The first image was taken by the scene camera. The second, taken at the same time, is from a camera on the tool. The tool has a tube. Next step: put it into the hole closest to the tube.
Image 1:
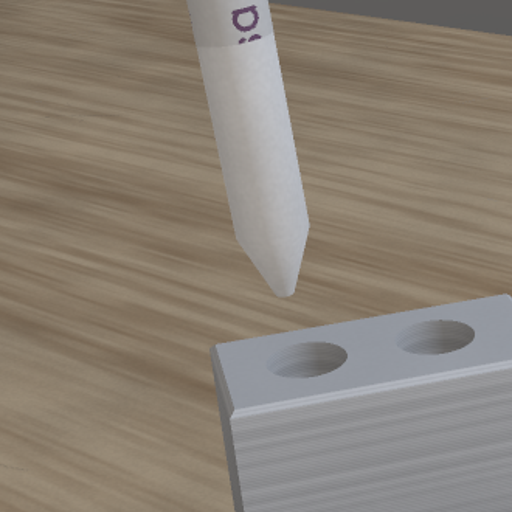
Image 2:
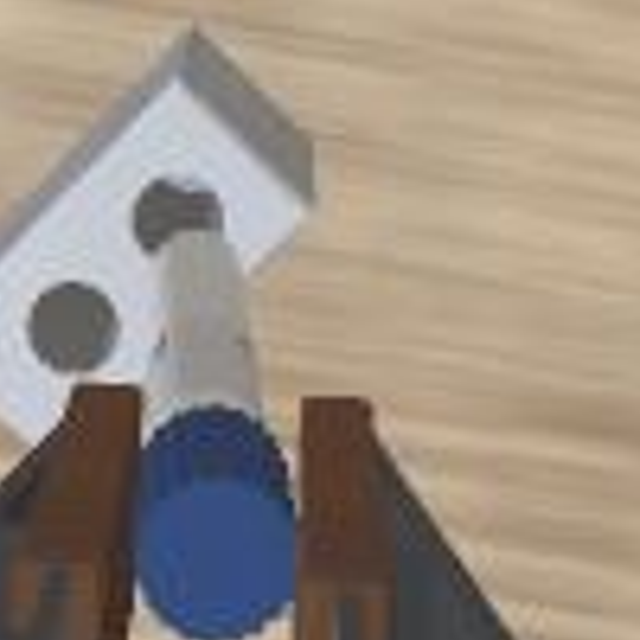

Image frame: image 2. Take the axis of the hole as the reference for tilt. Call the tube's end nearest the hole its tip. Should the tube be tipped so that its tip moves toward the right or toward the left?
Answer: Its tip should move toward the right.
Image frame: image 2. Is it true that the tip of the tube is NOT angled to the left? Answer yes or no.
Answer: no
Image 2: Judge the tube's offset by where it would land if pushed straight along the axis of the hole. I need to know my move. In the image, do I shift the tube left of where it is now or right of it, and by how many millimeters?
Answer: Left of it, 2.7 mm
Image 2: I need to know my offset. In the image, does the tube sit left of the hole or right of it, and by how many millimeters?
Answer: Right of it, 2.7 mm
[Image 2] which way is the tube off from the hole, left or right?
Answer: right
